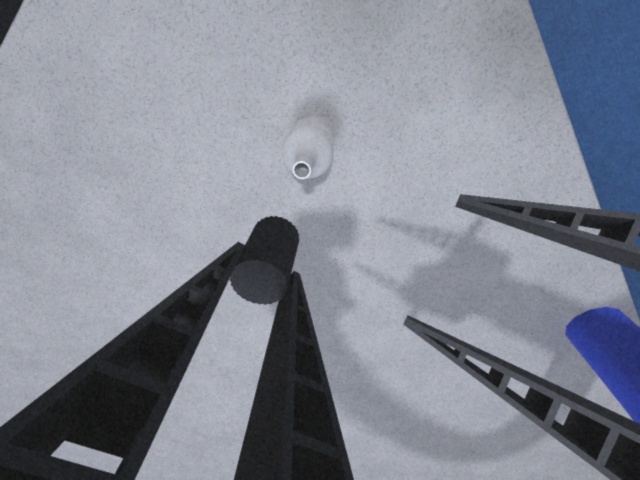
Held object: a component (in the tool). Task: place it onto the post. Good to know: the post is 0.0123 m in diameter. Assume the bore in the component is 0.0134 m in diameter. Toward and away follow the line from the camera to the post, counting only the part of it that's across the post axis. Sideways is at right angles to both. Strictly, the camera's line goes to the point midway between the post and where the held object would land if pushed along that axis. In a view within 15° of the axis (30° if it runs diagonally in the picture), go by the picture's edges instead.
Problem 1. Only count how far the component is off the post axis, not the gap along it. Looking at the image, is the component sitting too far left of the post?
Yes
